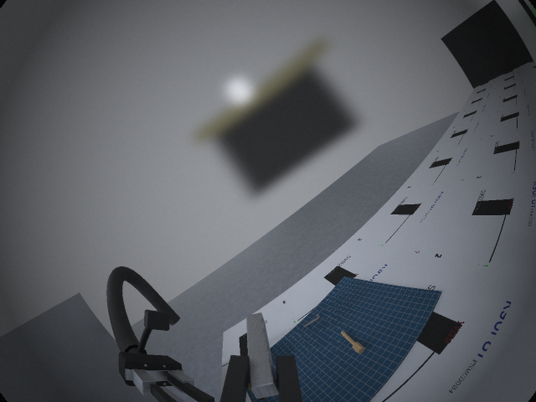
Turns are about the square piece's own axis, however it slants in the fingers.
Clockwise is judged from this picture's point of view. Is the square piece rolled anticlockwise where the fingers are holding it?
yes

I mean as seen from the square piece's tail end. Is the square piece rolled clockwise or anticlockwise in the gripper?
anticlockwise

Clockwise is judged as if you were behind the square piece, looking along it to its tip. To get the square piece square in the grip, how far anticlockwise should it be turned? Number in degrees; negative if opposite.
-13
